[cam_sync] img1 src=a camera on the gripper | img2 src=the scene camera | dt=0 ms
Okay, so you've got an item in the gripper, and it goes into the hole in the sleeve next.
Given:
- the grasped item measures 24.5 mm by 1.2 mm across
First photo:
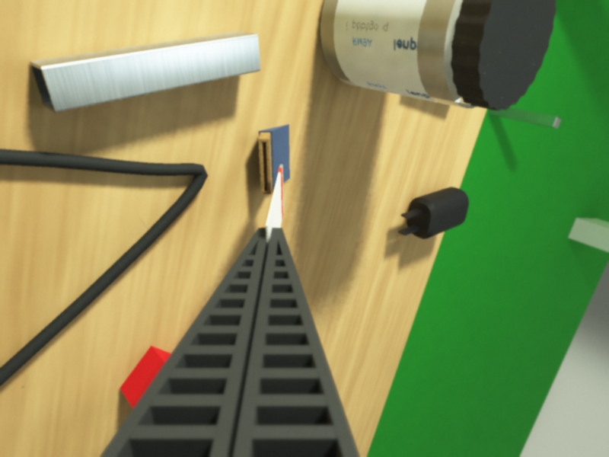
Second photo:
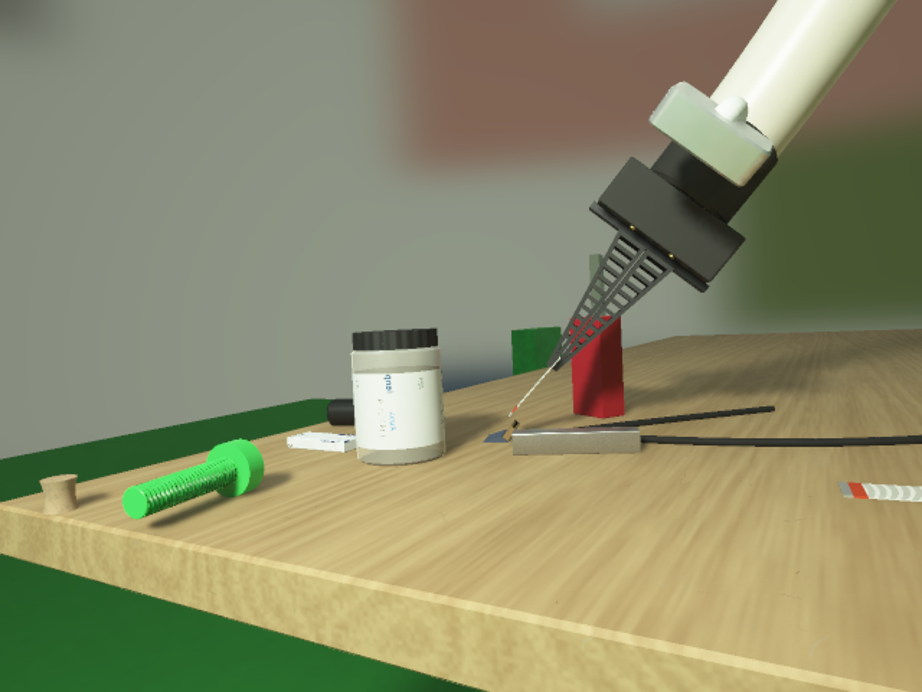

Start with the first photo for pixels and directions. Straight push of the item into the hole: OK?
No. Swing the item's back end 2 deg right and 2 deg closer to the camera, pivoting on its tip. Shift the item 9.8 mm left and 8.3 mm closer to the camera. Then slide it straight in.
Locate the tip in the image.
[282, 187]
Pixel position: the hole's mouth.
[264, 167]
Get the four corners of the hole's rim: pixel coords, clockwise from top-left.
[261, 142], [265, 142], [267, 191], [264, 191]
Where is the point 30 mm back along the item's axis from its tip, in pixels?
[276, 216]
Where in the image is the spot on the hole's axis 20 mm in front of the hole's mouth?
[261, 183]
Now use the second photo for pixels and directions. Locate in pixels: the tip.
[510, 414]
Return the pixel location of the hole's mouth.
[515, 424]
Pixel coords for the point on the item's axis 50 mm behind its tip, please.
[552, 365]
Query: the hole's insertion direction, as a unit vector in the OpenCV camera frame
[-0.60, 0.78, 0.16]
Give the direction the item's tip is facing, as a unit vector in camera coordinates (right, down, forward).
[-0.64, 0.76, 0.14]
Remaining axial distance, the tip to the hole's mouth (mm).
1.7 mm
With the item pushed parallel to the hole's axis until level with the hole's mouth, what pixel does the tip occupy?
[508, 416]
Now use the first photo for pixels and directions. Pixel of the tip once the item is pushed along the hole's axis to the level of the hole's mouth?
[282, 186]
